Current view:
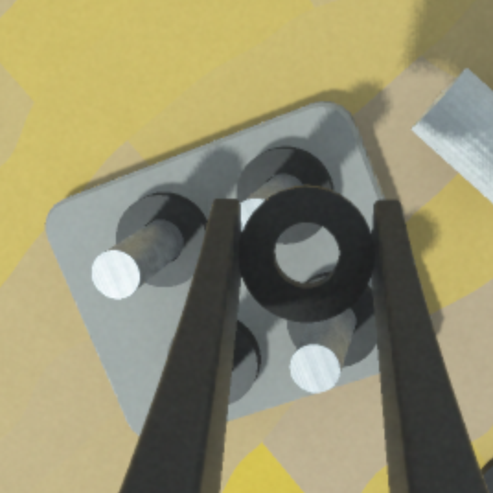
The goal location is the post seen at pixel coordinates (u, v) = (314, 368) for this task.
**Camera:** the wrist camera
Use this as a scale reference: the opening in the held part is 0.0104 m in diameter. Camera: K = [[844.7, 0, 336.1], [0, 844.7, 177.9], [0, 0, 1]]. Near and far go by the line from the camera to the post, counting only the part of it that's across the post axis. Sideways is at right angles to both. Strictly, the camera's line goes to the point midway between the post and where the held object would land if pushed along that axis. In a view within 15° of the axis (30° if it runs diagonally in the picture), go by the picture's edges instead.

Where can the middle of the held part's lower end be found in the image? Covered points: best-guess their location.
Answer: (307, 251)
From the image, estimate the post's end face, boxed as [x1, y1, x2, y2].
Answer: [290, 344, 340, 392]
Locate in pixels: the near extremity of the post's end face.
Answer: (325, 347)
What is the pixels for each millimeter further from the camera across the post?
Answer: 4.8
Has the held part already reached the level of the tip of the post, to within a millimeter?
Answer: No
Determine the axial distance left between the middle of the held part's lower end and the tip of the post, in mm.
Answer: 22 mm
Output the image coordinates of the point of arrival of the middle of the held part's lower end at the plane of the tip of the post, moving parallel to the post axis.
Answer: (326, 221)
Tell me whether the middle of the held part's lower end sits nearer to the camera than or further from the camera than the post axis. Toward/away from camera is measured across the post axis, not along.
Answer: Nearer
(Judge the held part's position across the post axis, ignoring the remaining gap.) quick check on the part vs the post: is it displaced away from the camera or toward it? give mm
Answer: toward the camera, 28 mm
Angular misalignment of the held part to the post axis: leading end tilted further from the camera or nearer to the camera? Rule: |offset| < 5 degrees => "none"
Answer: Further
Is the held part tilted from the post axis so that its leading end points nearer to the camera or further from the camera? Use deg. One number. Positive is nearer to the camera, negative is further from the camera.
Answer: -9
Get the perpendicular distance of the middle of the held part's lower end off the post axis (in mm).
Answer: 30 mm
